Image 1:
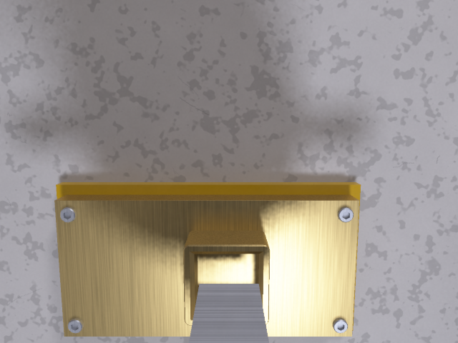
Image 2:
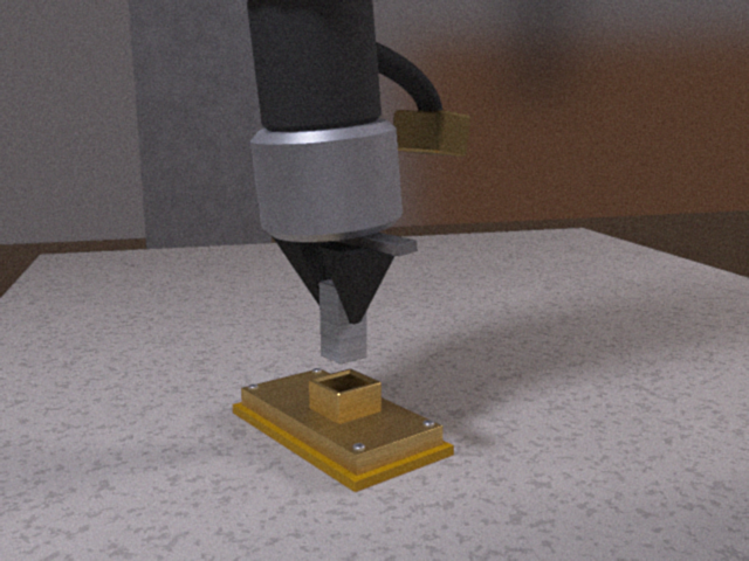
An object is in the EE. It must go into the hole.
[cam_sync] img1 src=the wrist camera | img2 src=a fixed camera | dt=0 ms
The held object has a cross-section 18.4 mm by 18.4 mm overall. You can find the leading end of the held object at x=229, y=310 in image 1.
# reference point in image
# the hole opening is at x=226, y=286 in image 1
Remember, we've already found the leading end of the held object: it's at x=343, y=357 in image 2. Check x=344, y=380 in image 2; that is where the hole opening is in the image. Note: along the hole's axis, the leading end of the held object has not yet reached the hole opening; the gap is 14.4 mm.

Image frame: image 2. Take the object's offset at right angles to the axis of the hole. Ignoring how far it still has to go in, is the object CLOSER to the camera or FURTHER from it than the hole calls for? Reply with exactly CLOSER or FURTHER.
CLOSER

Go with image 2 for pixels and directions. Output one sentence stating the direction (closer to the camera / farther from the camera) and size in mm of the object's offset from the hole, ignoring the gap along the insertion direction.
The object is 1.3 mm closer to the camera.
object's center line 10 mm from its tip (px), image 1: x=229, y=328
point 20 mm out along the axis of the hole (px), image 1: x=226, y=317
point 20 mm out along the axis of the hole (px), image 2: x=344, y=346
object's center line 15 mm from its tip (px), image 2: x=343, y=331
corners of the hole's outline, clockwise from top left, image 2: x=316, y=379, x=349, y=371, x=373, y=381, x=340, y=391
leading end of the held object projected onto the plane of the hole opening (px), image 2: x=344, y=381
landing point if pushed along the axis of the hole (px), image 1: x=229, y=289
